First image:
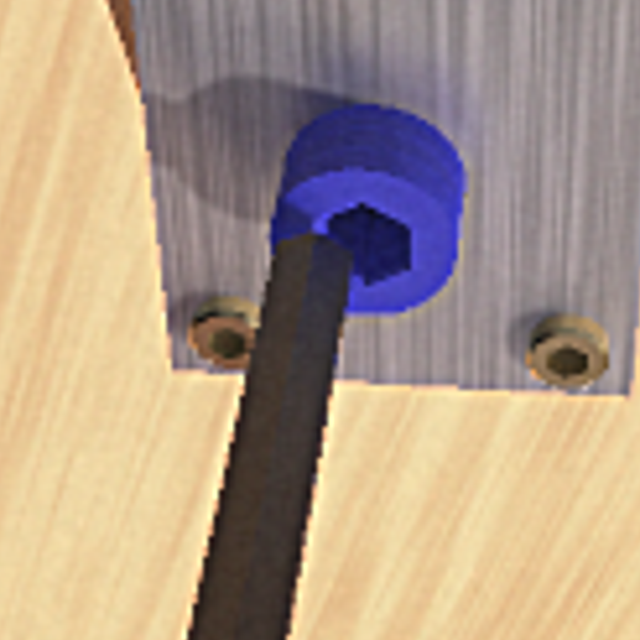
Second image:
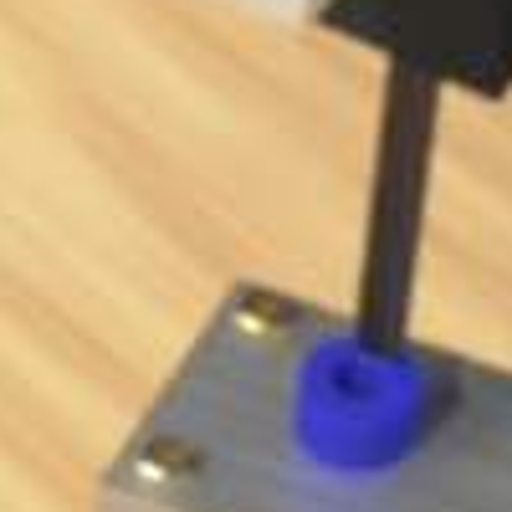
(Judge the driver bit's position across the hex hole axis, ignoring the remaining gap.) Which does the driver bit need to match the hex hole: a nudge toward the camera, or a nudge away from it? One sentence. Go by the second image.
It needs a nudge toward the camera.

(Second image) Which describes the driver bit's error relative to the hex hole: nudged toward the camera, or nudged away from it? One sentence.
It's nudged away from the camera.

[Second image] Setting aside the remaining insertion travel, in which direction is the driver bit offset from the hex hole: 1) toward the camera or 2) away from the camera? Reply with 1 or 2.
2

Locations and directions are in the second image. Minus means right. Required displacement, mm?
1.2 mm

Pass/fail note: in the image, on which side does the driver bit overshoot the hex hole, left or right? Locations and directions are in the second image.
Right

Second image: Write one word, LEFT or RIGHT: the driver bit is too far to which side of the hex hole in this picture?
RIGHT
